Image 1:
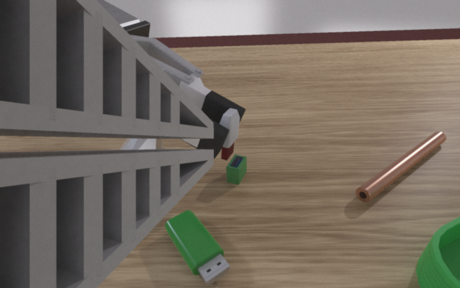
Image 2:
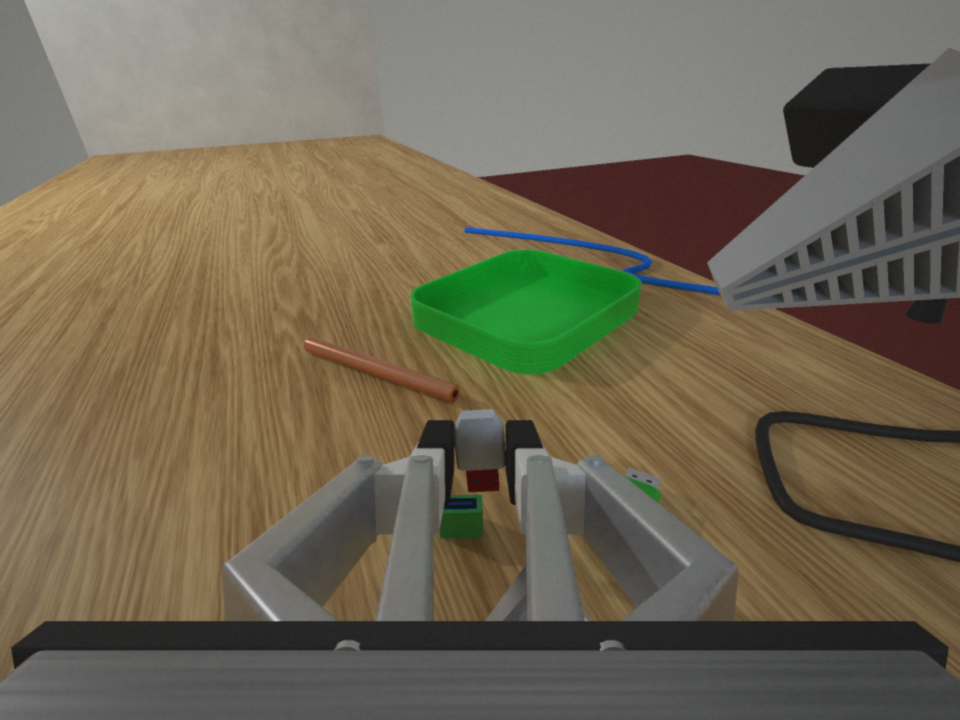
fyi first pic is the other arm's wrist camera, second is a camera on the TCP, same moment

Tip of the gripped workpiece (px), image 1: (227, 155)
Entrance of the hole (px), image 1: (236, 161)
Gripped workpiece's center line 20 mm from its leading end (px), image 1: (229, 130)
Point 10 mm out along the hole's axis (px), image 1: (236, 150)
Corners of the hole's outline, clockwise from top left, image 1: (236, 156), (242, 157), (236, 167), (230, 165)
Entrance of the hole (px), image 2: (460, 503)
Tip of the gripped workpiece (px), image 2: (483, 488)
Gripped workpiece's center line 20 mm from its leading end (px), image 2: (480, 445)
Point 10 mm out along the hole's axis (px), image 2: (459, 485)
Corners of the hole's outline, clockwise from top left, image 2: (445, 499), (475, 498), (475, 508), (444, 508)
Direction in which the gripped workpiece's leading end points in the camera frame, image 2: [0.07, 0.89, 0.45]
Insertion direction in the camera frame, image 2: [0.03, 0.86, 0.52]
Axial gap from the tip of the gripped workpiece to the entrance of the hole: 11.5 mm
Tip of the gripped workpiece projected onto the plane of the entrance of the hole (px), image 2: (484, 509)
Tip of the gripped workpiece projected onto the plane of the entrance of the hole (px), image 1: (227, 168)
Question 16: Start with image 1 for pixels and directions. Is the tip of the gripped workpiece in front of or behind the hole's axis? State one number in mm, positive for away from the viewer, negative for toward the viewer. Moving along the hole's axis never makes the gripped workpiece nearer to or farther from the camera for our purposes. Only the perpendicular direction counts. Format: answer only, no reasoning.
-7.6
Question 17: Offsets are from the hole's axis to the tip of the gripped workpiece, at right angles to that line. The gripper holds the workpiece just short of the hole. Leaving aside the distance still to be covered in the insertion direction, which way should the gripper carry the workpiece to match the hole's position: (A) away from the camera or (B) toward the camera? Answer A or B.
A
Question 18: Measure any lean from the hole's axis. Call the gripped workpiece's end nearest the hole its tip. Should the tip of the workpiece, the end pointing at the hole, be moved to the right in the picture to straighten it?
Yes
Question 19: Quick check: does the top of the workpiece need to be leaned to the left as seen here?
Yes.
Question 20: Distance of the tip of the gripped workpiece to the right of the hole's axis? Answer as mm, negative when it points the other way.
-6.6
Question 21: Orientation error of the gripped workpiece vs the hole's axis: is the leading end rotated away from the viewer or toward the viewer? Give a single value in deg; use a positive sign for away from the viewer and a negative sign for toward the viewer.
-1
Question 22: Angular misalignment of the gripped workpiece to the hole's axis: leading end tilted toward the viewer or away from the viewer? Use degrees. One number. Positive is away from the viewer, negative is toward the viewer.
-1
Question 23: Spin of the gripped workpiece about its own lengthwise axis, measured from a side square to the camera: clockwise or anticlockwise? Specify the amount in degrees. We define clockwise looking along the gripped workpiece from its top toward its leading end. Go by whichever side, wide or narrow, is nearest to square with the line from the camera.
Clockwise, 21 deg
